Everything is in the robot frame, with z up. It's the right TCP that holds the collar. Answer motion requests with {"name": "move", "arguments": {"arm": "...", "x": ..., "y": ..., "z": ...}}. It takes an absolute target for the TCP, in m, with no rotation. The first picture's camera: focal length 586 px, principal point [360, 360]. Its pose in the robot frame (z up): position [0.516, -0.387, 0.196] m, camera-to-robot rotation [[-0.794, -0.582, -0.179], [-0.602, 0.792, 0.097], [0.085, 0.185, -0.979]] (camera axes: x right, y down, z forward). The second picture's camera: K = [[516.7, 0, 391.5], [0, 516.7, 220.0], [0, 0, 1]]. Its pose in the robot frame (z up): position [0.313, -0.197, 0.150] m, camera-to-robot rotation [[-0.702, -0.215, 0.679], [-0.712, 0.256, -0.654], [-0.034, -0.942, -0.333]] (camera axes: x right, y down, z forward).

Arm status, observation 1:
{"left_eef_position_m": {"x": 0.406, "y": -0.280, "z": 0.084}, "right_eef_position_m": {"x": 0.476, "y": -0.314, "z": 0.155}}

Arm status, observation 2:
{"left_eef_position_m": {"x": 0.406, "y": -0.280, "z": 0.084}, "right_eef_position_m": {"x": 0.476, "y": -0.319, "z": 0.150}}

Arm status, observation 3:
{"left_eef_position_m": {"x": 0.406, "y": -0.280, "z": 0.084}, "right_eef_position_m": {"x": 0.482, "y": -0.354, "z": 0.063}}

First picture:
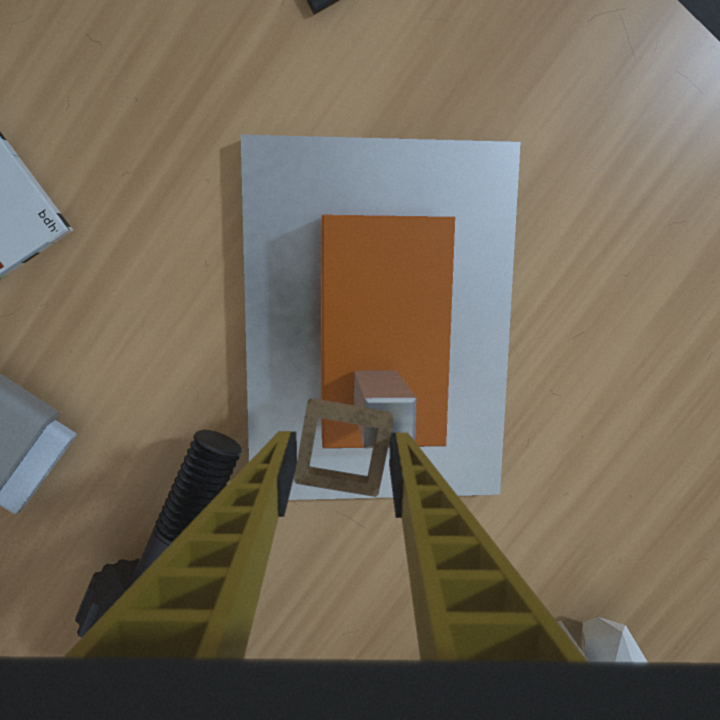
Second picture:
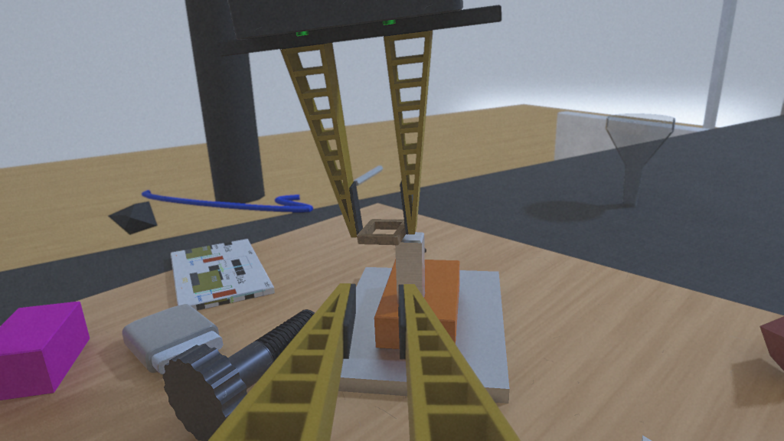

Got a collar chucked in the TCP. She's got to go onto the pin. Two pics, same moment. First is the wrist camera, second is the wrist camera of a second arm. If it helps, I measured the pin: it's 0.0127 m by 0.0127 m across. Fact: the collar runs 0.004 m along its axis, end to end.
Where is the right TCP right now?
{"x": 0.482, "y": -0.354, "z": 0.063}
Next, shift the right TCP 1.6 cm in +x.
{"name": "move", "arguments": {"arm": "right", "x": 0.498, "y": -0.354, "z": 0.063}}
